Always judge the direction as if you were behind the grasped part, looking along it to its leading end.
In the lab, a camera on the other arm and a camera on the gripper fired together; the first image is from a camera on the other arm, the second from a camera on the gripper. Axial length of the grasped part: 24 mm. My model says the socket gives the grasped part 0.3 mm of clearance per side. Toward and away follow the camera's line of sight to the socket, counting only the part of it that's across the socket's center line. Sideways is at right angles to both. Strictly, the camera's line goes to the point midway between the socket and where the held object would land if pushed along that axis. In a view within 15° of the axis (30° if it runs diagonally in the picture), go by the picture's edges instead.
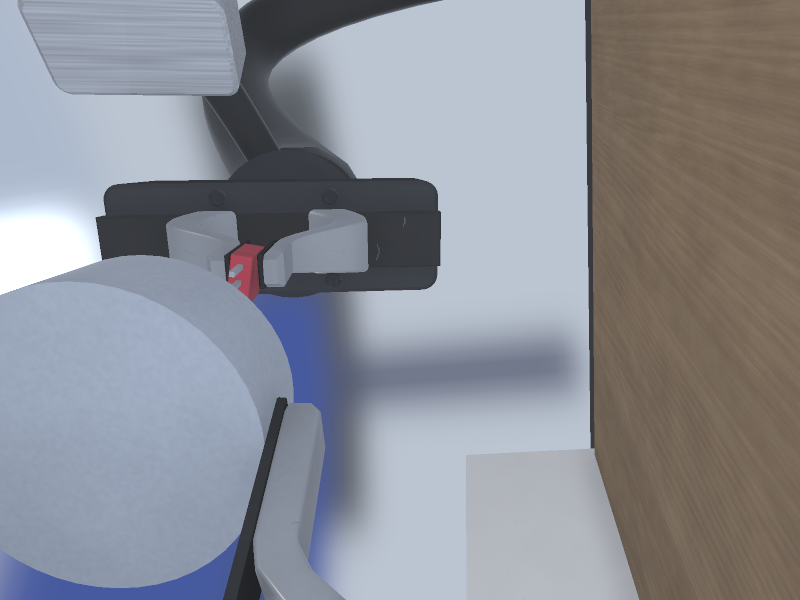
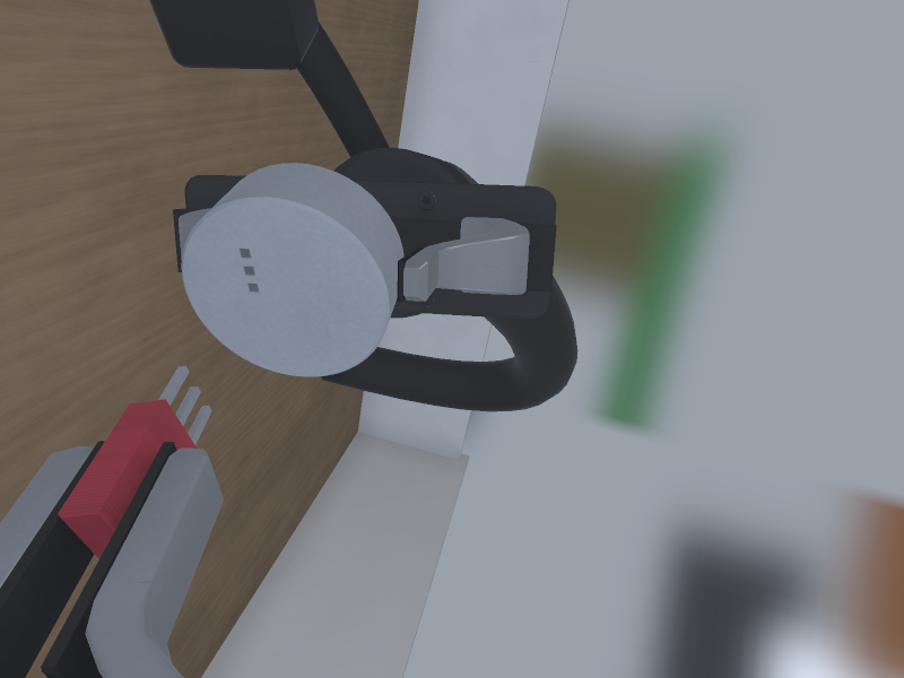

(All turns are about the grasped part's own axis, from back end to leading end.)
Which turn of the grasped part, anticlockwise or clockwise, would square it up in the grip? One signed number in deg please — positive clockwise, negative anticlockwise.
10.7

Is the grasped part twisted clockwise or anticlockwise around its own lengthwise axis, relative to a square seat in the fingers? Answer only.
anticlockwise

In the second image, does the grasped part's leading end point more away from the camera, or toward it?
away
